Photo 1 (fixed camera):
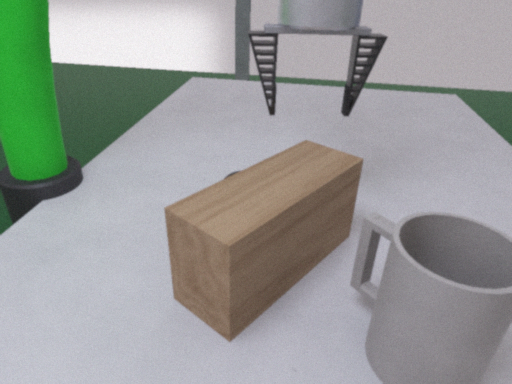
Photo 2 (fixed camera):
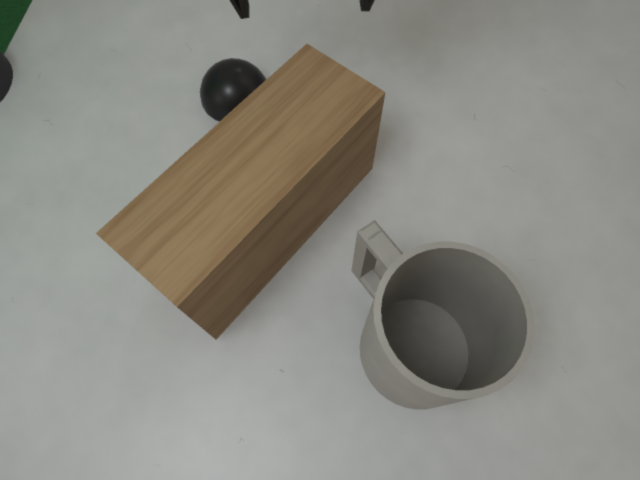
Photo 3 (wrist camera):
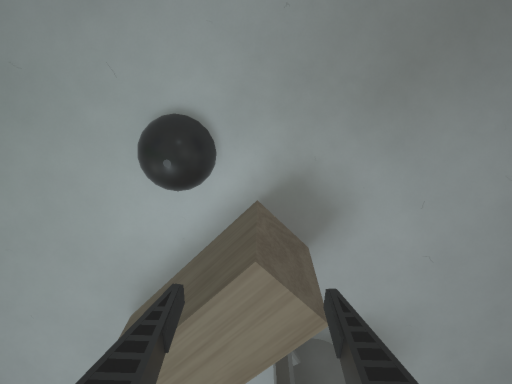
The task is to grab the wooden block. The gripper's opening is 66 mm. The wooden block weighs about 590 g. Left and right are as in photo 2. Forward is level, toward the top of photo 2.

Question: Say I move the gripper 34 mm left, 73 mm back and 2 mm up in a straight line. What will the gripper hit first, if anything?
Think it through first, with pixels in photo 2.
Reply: Path of the gripper's tip: [304, 8] to [239, 105]
Height above the table: 115 mm to 116 mm
Nothing is in the way.
Answer: Nothing
